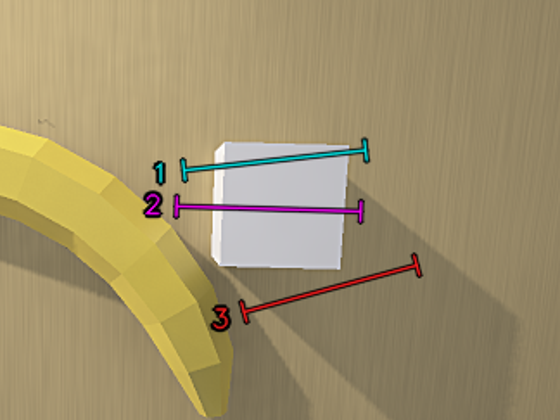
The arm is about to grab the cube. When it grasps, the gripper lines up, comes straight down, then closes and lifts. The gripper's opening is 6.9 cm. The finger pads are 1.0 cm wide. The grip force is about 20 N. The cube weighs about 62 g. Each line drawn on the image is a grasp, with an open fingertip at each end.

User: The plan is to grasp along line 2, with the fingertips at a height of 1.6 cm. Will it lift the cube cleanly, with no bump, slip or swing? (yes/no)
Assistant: yes
